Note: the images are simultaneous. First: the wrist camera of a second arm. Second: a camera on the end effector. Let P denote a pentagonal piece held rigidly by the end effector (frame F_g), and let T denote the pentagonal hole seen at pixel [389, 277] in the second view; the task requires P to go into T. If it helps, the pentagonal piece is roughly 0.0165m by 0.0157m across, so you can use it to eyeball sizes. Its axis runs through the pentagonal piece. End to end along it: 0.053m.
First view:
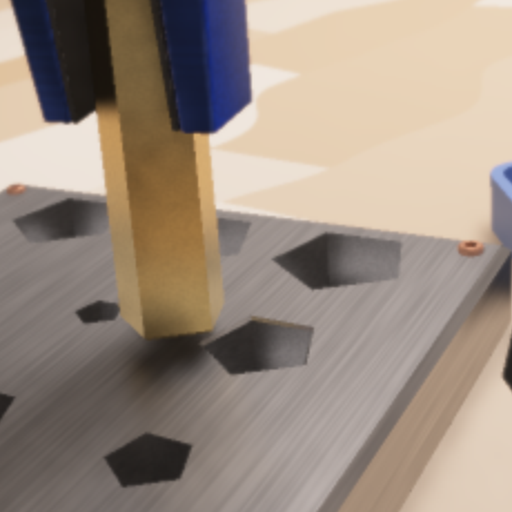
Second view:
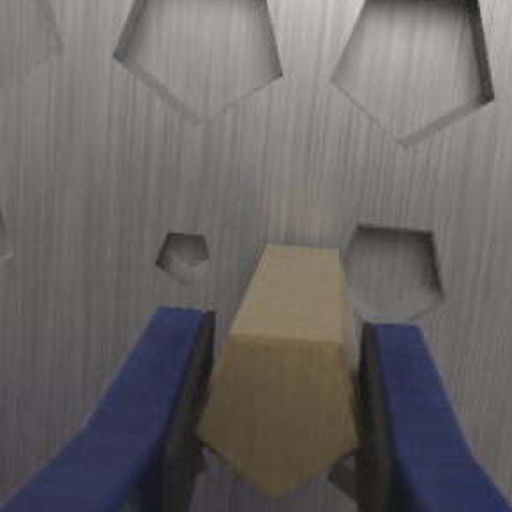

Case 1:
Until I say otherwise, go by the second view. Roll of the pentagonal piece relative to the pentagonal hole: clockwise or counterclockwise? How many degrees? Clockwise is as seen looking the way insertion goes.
counterclockwise, 1.1 degrees
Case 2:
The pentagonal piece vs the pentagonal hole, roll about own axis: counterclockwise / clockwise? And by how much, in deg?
counterclockwise, 1.1 degrees
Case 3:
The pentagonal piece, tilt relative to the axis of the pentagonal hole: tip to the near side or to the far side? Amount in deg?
far side, 4.3 degrees
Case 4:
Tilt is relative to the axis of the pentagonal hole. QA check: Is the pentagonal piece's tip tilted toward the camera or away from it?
The tip is tilted 4.3° away from the camera.
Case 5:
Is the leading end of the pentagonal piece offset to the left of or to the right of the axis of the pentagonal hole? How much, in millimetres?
left, 13.4 mm
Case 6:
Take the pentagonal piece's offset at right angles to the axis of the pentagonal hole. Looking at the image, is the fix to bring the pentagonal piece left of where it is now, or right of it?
The fix is to bring it right.
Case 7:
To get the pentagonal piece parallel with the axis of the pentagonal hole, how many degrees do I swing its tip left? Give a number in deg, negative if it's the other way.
0.7
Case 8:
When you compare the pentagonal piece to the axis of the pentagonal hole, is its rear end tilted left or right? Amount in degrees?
left, 0.7 degrees
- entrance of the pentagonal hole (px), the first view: (259,344)
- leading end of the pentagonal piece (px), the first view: (174,319)
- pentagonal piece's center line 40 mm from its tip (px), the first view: (147,65)
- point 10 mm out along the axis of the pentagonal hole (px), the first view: (254,285)
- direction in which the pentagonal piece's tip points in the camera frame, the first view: [0.10, 0.96, 0.27]
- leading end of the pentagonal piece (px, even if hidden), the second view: (299,294)
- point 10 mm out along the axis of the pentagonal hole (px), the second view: (395,296)
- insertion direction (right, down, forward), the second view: [-0.05, -0.25, 0.97]
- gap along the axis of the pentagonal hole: 3.3 mm
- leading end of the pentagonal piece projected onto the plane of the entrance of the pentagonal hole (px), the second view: (299,287)
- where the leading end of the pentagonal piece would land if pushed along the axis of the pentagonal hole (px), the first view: (176,338)
